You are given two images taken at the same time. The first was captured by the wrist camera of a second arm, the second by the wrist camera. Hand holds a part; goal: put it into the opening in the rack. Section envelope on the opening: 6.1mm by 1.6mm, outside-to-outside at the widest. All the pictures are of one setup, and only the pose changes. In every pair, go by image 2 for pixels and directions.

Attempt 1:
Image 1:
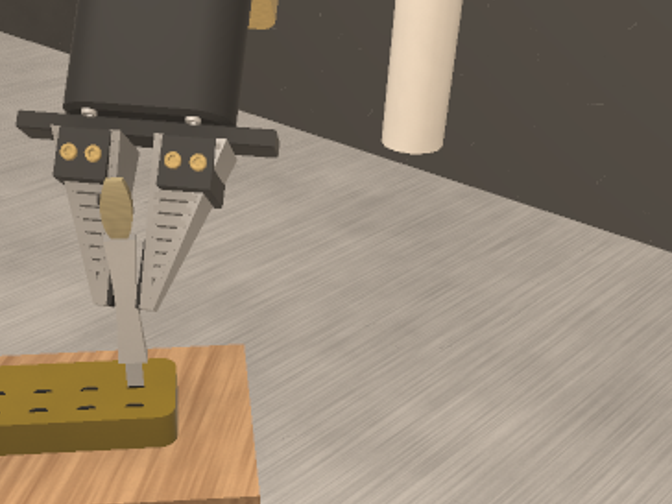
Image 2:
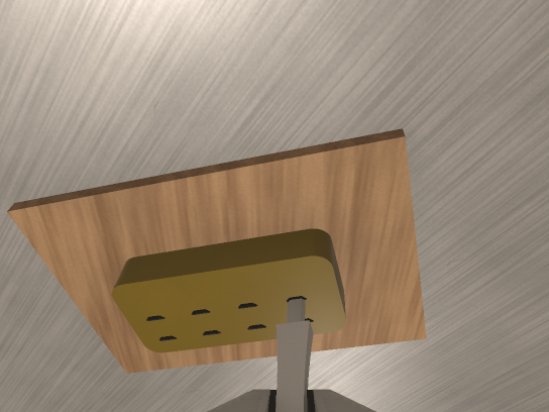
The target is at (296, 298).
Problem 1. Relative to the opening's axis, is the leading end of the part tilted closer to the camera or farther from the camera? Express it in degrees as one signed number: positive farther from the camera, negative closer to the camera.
0

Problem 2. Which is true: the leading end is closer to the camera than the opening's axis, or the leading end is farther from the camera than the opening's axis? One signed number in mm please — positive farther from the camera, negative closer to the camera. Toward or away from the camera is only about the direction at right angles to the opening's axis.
0.0

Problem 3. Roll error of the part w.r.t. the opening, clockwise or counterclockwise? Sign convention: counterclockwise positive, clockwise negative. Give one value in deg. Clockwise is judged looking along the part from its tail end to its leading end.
0

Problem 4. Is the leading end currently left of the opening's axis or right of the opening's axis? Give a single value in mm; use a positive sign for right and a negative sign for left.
0.0

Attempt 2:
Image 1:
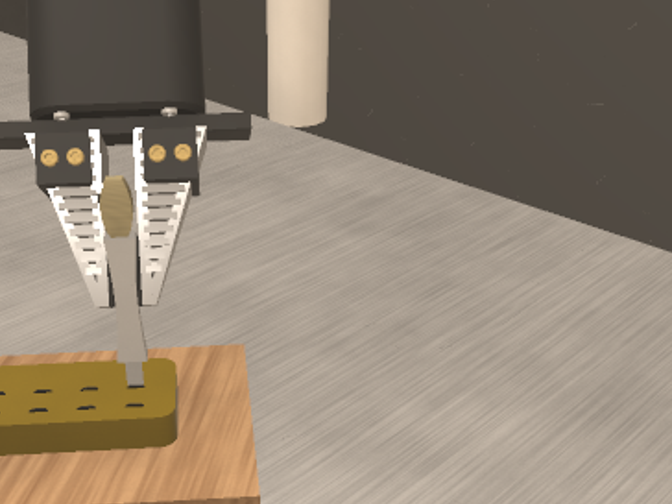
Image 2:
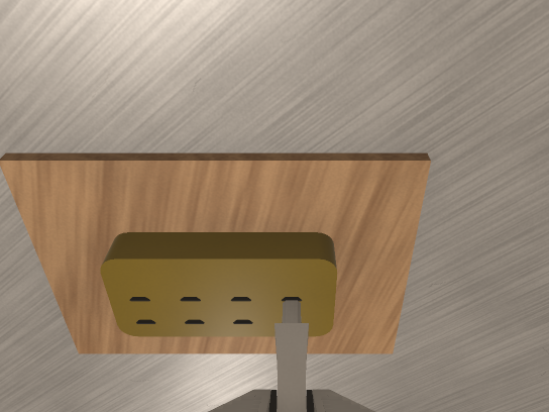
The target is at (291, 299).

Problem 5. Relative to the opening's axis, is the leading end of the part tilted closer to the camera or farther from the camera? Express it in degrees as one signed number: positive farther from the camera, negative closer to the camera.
0

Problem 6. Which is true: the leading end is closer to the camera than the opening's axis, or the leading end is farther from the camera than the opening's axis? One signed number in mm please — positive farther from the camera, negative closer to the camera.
0.0

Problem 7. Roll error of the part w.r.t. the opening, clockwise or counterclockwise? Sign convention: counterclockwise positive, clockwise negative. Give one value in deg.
0

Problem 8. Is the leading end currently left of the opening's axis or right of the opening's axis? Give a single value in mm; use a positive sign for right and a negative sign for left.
0.0

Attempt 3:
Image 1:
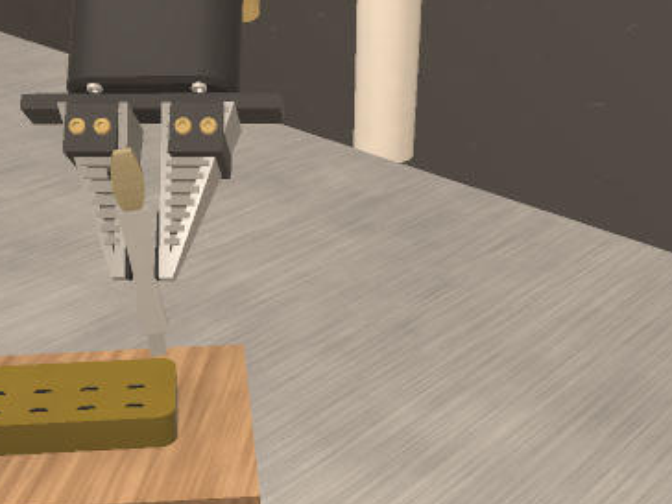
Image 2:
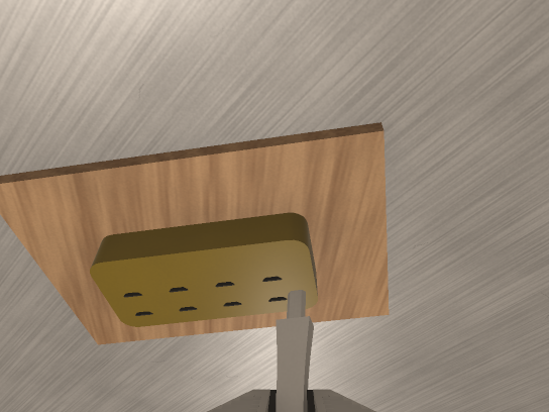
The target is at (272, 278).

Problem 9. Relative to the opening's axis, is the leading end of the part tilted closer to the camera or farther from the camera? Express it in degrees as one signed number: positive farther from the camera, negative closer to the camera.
-4

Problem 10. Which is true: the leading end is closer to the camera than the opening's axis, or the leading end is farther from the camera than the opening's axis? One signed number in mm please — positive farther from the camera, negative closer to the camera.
-5.6

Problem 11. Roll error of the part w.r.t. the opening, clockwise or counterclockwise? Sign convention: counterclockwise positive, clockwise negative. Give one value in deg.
6

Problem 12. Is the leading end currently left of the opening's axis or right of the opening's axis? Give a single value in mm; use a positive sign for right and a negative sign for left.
7.7

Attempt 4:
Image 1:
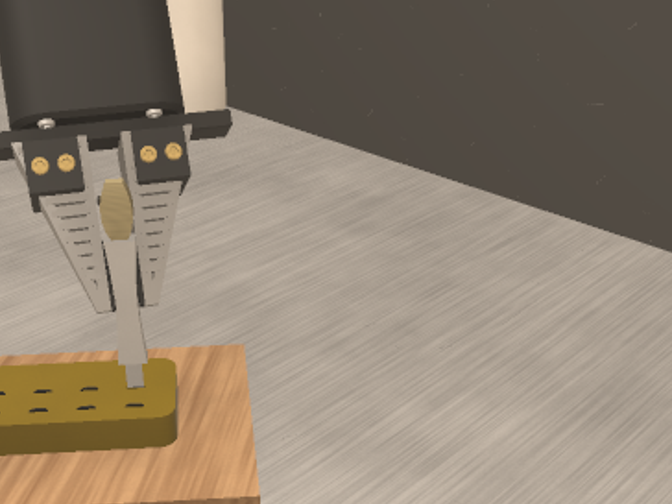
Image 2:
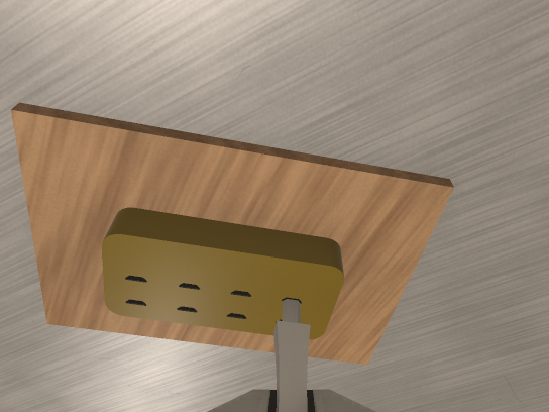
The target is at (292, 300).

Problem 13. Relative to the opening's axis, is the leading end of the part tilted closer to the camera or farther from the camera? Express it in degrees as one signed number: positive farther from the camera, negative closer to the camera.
0

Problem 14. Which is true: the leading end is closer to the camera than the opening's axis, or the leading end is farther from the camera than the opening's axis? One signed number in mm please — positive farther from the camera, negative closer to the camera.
0.0

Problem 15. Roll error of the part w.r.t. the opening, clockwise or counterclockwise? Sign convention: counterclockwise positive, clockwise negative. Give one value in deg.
0

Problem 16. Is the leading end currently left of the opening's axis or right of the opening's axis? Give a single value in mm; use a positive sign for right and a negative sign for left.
0.0
